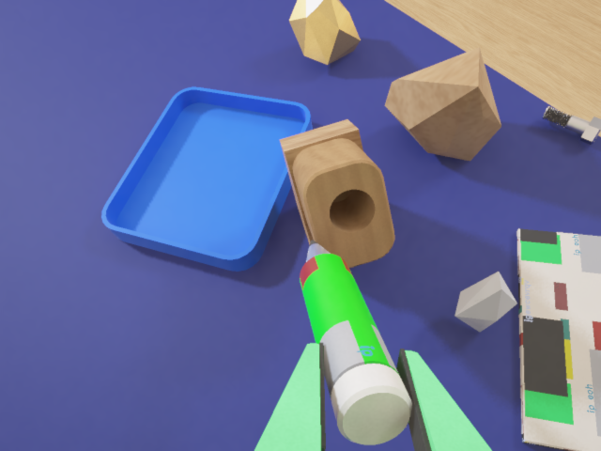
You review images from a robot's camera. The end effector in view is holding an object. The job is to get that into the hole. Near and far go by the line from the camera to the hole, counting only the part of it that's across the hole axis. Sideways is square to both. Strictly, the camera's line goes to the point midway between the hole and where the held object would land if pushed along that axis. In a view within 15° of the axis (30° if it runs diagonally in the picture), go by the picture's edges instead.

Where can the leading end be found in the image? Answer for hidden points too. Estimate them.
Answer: [312, 242]
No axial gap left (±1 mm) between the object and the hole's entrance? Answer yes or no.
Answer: Yes
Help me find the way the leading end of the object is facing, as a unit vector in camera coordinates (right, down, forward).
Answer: [-0.13, -0.40, 0.91]
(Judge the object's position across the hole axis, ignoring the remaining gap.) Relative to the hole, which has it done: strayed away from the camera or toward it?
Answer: away
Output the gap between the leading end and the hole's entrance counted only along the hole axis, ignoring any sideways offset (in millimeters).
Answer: 0.1 mm
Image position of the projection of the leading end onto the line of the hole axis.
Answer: [352, 211]
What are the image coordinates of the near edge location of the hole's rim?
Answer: [343, 191]
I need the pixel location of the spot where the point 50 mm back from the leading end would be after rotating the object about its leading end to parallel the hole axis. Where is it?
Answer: [339, 316]
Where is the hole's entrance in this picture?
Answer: [352, 211]
